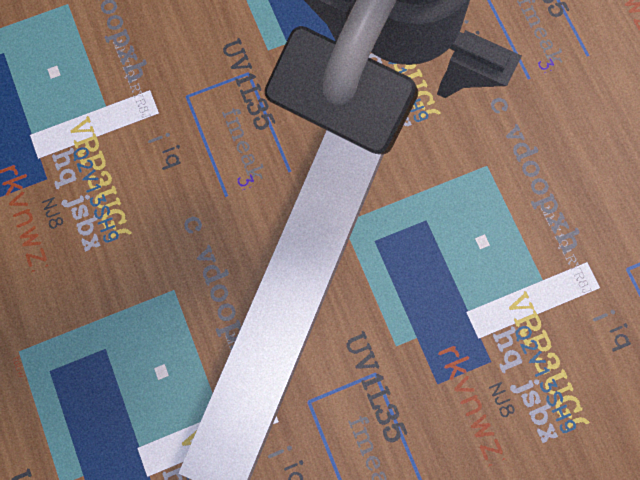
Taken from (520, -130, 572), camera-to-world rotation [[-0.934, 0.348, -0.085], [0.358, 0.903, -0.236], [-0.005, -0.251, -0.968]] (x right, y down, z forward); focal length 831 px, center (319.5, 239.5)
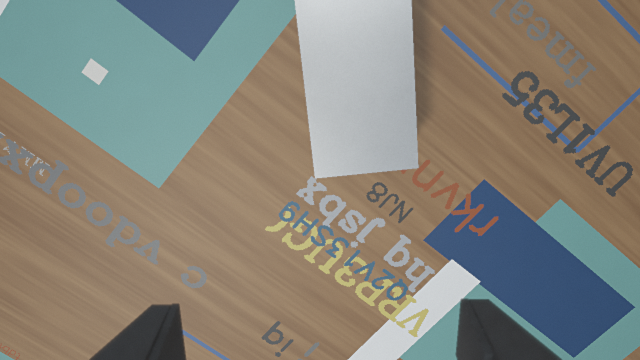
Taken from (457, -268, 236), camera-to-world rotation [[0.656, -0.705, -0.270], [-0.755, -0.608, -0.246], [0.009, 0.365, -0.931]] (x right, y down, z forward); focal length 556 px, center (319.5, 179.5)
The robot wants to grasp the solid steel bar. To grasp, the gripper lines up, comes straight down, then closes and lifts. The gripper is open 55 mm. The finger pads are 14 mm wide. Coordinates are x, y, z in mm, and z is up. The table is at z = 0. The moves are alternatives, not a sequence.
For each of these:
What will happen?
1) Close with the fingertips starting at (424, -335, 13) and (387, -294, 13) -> A finger hits the solid steel bar on the way in.
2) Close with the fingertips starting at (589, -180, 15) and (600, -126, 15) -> A finger hits the solid steel bar on the way in.
